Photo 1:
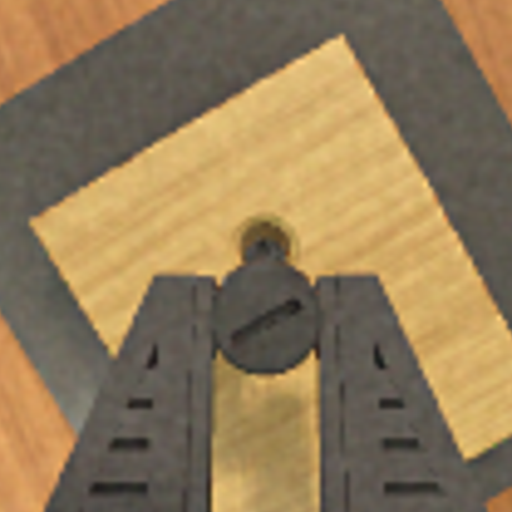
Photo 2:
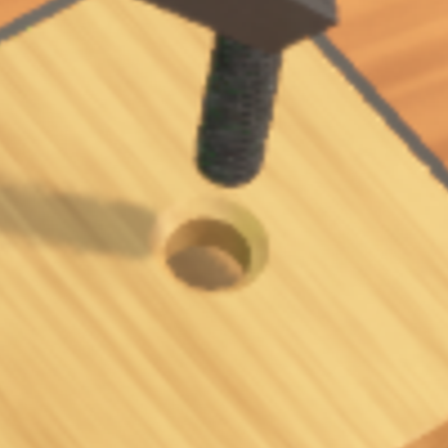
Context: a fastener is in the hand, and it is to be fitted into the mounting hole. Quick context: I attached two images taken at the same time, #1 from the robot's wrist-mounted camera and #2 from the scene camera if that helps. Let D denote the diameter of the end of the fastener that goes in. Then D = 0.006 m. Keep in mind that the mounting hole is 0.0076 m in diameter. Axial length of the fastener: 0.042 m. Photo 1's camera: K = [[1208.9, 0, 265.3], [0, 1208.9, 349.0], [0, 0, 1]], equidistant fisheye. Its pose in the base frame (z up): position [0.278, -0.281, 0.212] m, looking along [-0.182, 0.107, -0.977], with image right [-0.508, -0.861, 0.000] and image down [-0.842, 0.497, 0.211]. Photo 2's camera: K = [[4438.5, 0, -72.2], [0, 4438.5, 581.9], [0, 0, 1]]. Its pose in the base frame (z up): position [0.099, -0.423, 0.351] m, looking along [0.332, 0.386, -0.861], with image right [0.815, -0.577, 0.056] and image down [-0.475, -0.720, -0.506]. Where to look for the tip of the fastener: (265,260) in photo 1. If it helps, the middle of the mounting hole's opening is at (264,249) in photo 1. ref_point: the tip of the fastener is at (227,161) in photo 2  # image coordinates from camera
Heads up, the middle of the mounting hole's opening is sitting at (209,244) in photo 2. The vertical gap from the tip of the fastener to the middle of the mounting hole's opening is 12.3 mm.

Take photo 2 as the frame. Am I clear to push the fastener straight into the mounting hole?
Yes. It's lined up and straight, so push it straight in.
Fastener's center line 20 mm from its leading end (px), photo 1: (265,284)
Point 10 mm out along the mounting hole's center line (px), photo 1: (264,258)
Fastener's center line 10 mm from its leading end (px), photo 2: (240,89)
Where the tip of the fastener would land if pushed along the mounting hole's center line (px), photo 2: (211,245)
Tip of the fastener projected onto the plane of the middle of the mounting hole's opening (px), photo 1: (265,248)
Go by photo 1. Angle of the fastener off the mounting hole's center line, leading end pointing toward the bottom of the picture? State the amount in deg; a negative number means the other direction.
-0.4
